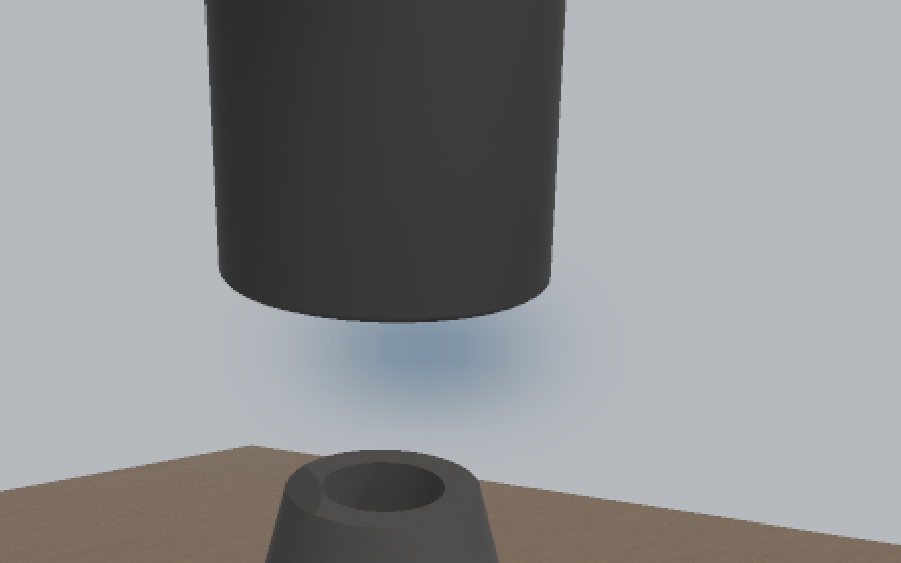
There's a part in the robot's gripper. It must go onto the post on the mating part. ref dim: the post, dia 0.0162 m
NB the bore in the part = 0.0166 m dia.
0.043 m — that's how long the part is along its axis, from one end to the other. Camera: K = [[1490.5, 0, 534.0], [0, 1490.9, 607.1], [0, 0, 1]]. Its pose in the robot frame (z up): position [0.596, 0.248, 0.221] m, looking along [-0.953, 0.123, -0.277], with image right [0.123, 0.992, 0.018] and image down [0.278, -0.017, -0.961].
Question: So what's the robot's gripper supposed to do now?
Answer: It's lined up and straight, so guide it straight on.
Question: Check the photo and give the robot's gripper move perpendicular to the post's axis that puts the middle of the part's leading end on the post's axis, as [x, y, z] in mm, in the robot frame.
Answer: [-0.1, -0.1, 0.0]
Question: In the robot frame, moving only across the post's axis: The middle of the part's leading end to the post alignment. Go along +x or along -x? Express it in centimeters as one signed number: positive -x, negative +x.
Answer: 0.01
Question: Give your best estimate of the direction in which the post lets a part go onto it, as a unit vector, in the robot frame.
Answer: [-0.21, -0.01, -0.98]
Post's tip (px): [383, 486]
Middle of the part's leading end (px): [386, 273]
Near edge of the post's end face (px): [383, 527]
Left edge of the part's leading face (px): [219, 269]
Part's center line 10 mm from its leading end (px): [386, 101]
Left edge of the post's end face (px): [285, 485]
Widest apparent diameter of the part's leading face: 329 px
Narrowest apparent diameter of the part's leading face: 92 px
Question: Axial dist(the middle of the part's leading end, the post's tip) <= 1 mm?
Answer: No
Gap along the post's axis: 1.41 cm
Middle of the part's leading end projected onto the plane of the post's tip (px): [385, 487]
